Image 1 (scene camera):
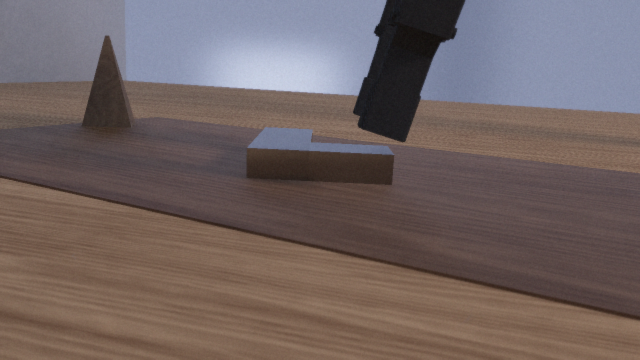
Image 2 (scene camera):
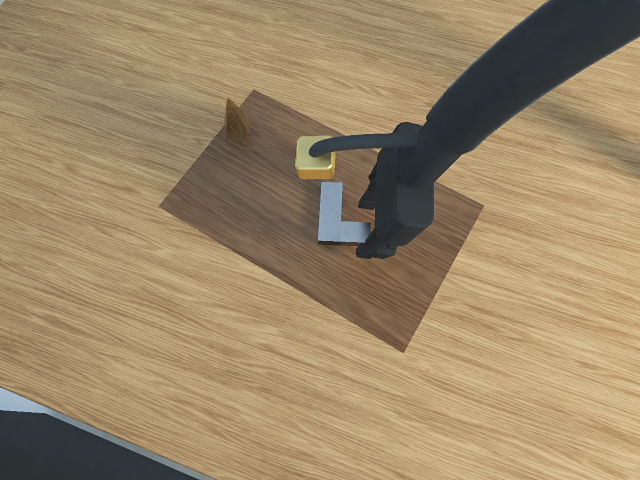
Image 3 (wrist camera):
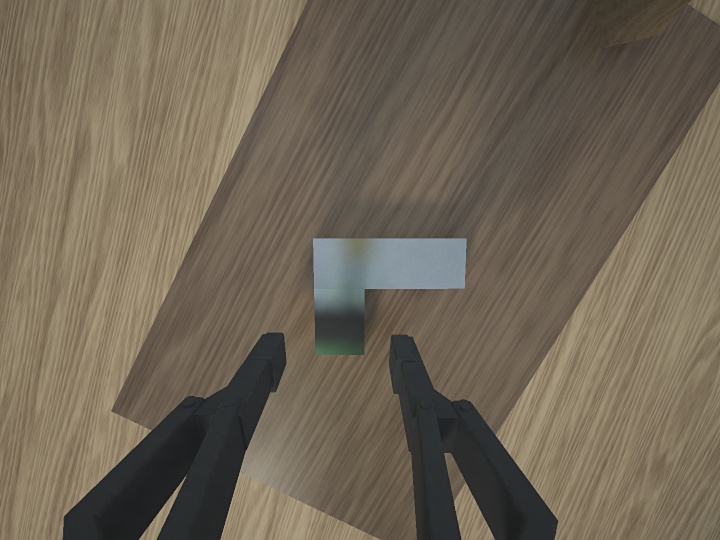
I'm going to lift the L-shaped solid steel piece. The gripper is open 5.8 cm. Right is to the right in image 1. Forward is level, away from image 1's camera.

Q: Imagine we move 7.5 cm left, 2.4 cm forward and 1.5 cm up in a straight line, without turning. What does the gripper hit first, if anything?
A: Nothing
